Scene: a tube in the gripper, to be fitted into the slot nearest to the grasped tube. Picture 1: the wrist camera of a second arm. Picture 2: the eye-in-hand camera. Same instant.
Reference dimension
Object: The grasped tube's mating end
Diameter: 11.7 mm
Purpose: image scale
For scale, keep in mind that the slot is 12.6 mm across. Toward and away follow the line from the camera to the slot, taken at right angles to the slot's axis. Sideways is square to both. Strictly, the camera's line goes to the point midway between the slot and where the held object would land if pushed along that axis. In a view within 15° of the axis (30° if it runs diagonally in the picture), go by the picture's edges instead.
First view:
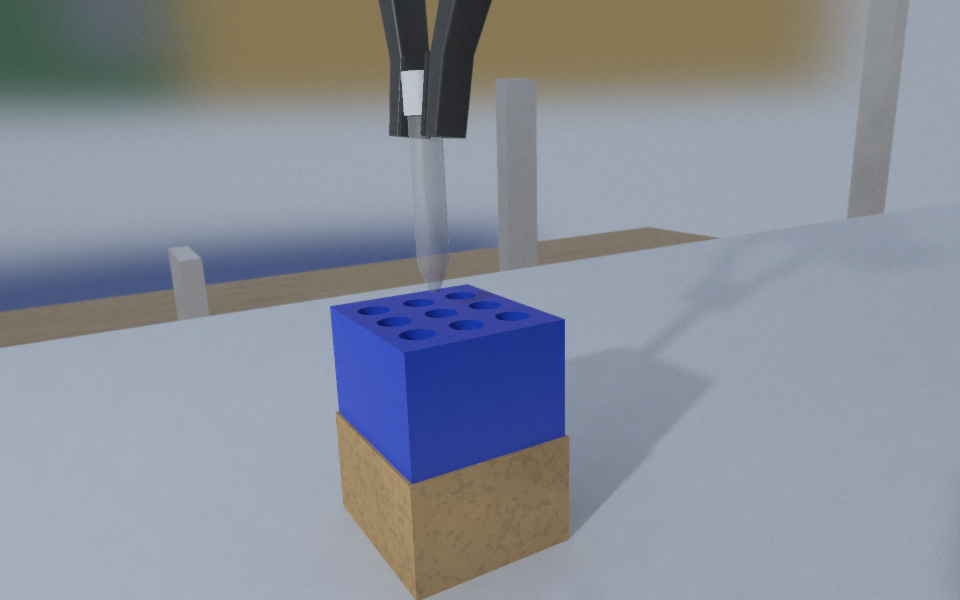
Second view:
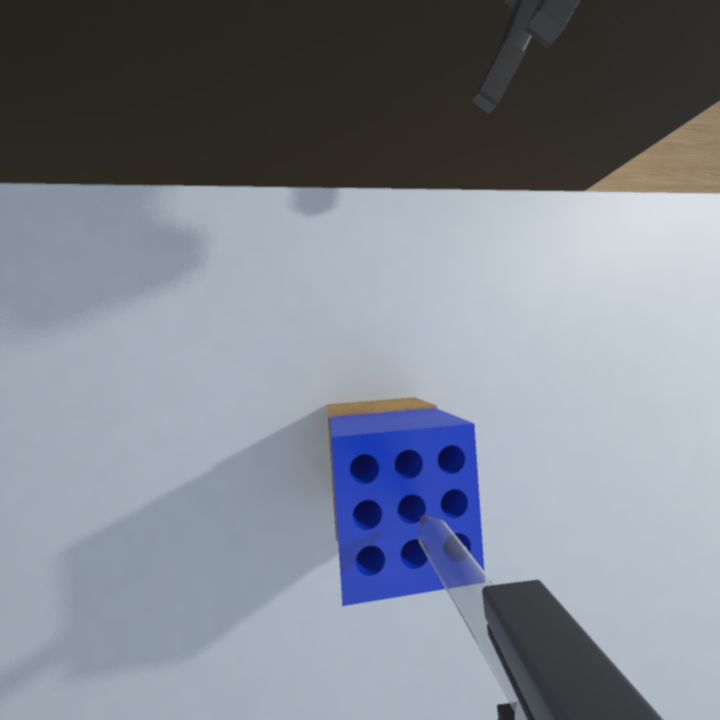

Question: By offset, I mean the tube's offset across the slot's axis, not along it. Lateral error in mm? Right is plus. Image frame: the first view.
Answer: -2 mm

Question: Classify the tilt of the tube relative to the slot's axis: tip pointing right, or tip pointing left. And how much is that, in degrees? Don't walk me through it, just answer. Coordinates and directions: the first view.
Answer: 1° right

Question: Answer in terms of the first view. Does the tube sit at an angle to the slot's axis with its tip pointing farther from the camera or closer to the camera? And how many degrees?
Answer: 1° farther

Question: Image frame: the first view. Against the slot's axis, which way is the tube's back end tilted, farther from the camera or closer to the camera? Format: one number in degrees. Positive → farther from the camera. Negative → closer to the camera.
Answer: -1

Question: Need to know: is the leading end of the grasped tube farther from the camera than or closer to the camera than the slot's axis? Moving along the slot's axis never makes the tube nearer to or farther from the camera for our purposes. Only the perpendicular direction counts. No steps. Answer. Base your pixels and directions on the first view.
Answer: Closer
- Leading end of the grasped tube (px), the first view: x=435, y=291
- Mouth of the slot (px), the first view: x=441, y=313
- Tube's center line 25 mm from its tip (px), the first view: x=431, y=224
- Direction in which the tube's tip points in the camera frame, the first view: [0.04, 0.96, 0.26]
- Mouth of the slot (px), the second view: x=411, y=509
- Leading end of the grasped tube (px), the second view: x=423, y=519
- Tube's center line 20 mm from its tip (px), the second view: x=445, y=552
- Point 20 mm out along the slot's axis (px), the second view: x=428, y=537
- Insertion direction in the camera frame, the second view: [-0.12, 0.01, 0.99]
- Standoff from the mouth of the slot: 9 mm
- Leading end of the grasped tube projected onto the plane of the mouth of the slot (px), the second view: x=416, y=508
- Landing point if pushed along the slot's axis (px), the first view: x=436, y=314
